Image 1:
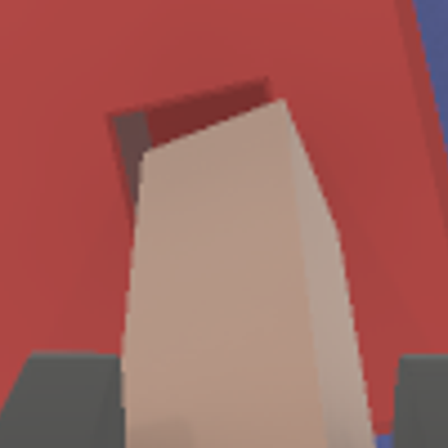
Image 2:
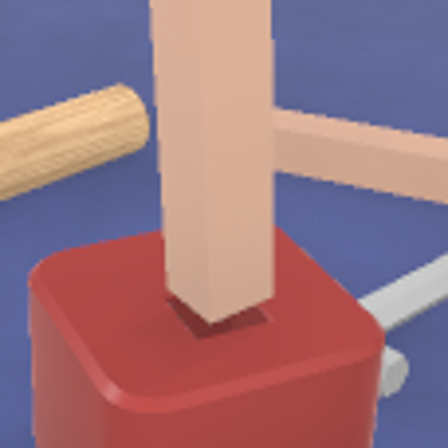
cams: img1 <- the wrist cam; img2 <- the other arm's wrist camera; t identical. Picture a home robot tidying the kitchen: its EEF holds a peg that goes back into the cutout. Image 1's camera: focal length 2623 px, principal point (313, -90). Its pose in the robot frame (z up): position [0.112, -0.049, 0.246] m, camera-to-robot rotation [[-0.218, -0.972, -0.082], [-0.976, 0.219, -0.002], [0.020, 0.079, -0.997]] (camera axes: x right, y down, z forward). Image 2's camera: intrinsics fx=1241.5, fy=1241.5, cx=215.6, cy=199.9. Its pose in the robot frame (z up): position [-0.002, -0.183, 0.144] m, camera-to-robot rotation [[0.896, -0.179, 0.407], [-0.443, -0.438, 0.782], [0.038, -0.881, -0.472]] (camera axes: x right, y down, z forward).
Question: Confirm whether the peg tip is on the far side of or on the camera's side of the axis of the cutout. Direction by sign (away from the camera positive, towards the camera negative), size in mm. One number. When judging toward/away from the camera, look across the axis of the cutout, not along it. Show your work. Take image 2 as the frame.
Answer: Tip at (220, 294), cutout at (217, 307)
Gap along the axis ≈ 4.4 mm
Pushed straight in, it lands at (219, 318)
Its miss has a component of 10.3 px towards the camera
Scale that way ≈ 3.48 px/mm
Offset = 10.3 / 3.48 = 3.0 mm
Answer: -3.0
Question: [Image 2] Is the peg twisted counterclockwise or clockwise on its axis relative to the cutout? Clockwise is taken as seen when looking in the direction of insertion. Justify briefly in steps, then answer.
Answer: Across its tip, its midline runs from (190, 307) to (248, 282)
Matched to the cutout, that would run from (188, 304) to (251, 285)
So it's rolled about 9° counterclockwise
Answer: Counterclockwise
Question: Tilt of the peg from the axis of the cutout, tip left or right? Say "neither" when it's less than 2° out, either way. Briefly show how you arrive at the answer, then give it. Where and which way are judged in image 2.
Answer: Tip at (220, 294)
30 mm back along its center line: (214, 122)
If it were straight, that would be at (228, 119)
The difference has a component of 13.9 px left
At about 6.94 px/mm, that's 13.9 / 6.94 = 2.0 mm
Its rear end leans asin(2.0 / 30) = 4° that way, so its tip points right
Answer: Right
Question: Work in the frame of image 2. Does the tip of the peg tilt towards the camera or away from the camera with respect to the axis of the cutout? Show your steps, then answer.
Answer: If it were straight, the peg would be seen about 58° from end-on
It's seen about 55° from end-on
Its rear end leans 58 - 55 = 3° towards the camera, so its tip points away from the camera
Answer: Away
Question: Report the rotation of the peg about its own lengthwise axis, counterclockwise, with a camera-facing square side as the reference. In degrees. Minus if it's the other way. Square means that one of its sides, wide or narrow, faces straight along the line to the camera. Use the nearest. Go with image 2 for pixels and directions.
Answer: +34
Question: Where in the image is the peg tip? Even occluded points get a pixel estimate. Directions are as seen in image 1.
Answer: (240, 192)
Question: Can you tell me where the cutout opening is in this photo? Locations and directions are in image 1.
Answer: (205, 176)
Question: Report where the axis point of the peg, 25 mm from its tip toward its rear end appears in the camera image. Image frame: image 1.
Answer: (245, 284)
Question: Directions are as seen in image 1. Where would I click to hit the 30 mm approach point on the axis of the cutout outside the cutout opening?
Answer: (196, 253)
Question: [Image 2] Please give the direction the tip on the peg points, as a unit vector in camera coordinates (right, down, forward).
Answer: [0.03, 0.86, 0.50]
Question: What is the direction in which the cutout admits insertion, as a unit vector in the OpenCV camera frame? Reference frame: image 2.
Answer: [-0.04, 0.88, 0.47]
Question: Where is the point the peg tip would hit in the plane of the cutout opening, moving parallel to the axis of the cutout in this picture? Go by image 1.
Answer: (241, 182)
